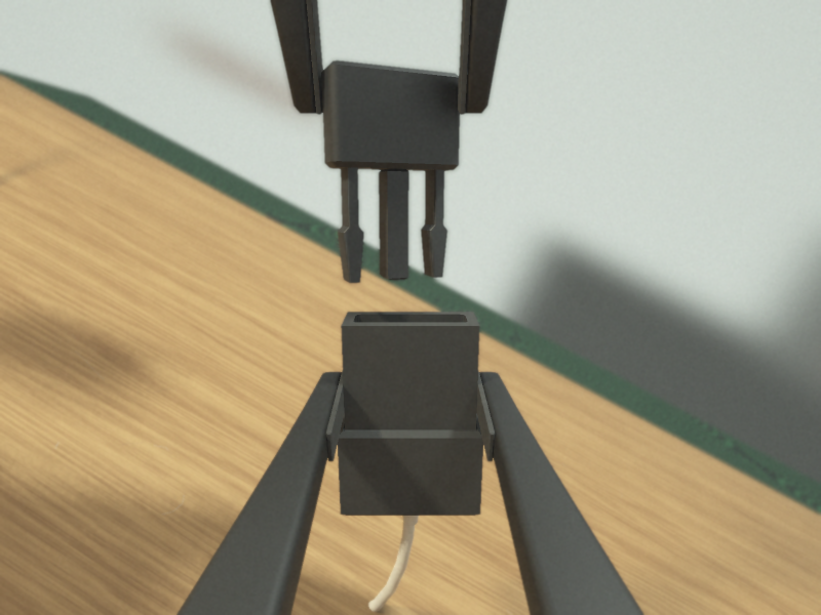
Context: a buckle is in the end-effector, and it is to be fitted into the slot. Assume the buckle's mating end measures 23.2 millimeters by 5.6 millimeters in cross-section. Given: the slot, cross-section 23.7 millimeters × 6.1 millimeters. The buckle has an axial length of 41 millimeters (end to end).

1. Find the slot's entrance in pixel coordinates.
(410, 318)

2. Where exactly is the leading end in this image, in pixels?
(393, 278)

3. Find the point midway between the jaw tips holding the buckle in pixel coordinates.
(391, 111)

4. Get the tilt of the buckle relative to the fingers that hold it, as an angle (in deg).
17°

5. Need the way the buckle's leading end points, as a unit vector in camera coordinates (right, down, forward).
[0.00, 0.98, 0.22]

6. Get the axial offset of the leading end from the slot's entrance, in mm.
8.0 mm

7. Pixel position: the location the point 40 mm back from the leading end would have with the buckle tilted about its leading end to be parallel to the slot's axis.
(392, 73)

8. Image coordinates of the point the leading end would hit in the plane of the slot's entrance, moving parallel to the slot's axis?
(394, 314)

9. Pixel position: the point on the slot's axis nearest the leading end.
(410, 281)

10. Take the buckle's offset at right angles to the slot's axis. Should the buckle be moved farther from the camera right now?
No

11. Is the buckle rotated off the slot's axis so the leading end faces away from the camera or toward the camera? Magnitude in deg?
Toward, 2°

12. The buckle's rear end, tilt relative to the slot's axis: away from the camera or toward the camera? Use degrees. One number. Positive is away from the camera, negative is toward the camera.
+2

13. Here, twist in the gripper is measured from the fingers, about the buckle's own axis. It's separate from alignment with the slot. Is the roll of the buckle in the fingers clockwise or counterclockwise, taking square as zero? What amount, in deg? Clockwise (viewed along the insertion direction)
Counterclockwise, 22°

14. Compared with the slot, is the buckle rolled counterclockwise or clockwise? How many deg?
Counterclockwise, 22°

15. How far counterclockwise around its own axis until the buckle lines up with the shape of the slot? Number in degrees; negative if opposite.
-22
